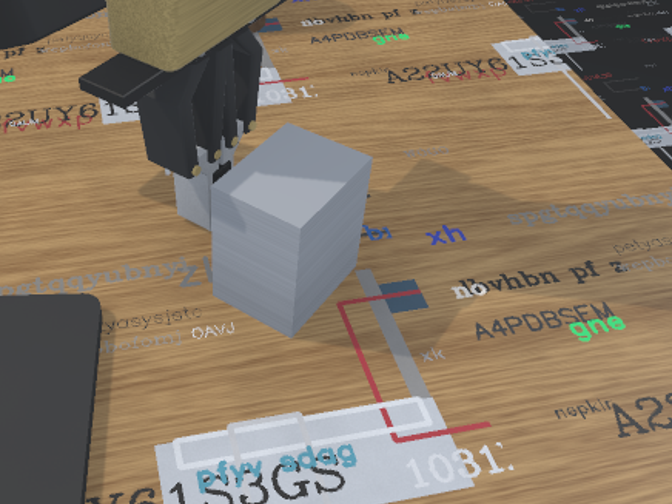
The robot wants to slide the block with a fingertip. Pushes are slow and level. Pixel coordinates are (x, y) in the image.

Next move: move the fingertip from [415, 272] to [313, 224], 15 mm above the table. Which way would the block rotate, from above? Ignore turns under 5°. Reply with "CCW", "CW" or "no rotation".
CCW

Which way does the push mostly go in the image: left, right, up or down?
left
